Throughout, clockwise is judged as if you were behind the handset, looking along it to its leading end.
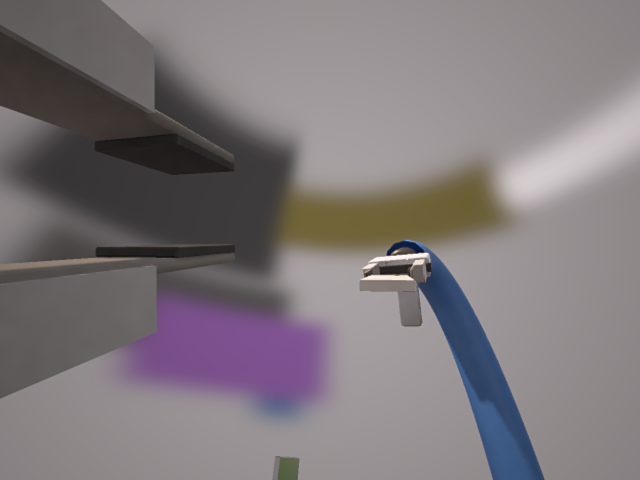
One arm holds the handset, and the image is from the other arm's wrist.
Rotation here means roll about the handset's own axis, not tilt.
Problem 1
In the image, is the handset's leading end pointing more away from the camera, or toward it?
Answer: toward
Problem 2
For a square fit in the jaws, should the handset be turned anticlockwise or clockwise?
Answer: clockwise
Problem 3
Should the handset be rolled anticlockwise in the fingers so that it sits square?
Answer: no
